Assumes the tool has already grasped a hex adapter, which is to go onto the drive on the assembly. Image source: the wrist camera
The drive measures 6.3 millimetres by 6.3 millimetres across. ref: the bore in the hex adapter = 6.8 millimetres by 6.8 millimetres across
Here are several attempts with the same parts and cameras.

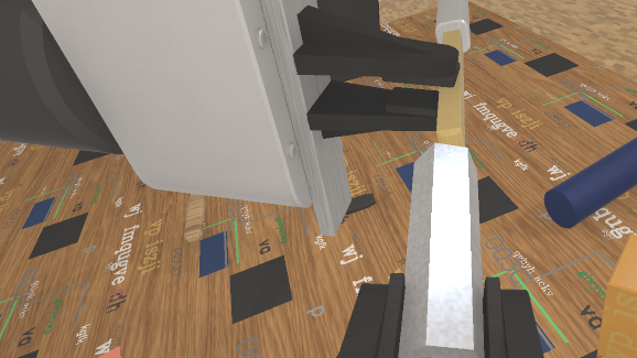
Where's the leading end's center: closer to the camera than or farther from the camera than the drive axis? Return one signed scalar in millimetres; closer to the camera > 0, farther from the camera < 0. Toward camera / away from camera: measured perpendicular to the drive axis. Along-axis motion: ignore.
0.7
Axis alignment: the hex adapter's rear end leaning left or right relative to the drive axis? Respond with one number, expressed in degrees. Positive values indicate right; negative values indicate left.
0.6
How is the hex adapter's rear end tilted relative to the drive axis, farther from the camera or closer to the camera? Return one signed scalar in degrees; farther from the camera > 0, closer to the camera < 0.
6.9
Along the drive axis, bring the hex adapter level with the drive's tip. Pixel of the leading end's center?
(446, 140)

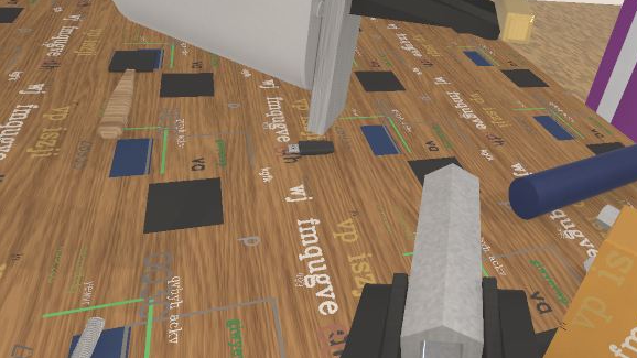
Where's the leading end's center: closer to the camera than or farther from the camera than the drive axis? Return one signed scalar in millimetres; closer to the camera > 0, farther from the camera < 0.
-27.3
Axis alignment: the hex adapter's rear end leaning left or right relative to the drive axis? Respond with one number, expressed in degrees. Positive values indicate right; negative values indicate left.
-0.6
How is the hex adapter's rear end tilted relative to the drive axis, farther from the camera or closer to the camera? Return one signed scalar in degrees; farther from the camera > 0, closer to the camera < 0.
-2.2
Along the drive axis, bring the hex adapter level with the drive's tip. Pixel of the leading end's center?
(452, 143)

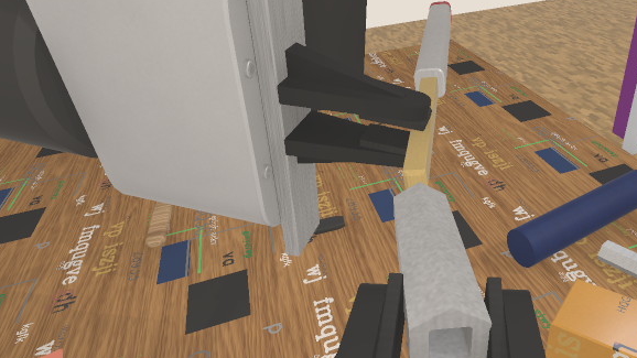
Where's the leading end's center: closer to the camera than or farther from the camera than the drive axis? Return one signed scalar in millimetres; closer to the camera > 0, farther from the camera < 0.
1.1
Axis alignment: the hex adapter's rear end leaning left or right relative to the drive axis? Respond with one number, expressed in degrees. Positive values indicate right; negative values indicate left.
8.7
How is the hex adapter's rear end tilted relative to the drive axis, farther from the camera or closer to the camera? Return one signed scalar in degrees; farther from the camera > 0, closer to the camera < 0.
-11.2
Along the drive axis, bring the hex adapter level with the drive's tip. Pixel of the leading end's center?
(423, 180)

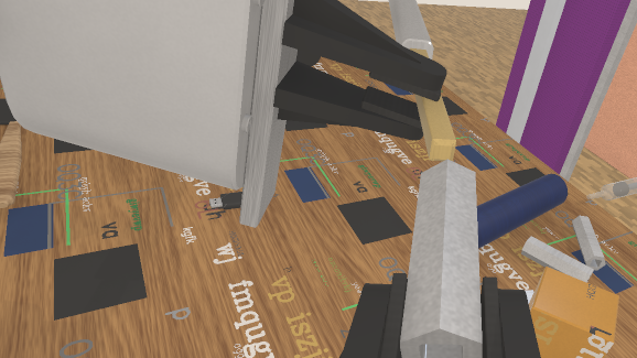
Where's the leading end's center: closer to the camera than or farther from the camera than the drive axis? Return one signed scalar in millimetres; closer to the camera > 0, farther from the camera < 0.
-1.8
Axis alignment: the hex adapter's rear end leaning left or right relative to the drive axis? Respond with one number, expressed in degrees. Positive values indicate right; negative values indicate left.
-9.6
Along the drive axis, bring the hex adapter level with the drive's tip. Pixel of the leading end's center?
(441, 159)

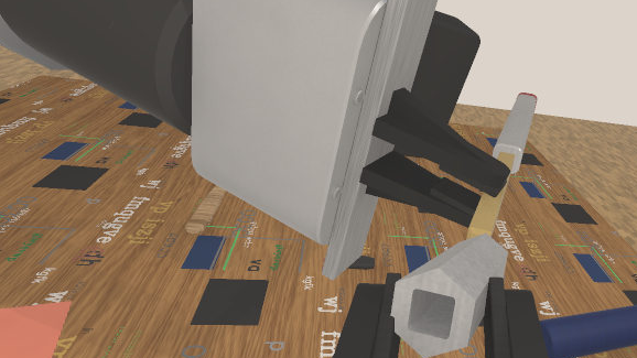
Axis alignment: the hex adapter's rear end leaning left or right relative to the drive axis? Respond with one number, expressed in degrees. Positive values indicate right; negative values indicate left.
-6.3
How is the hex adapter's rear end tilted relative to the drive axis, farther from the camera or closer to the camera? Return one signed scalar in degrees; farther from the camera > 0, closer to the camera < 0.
-20.2
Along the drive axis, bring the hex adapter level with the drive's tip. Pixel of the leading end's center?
(486, 243)
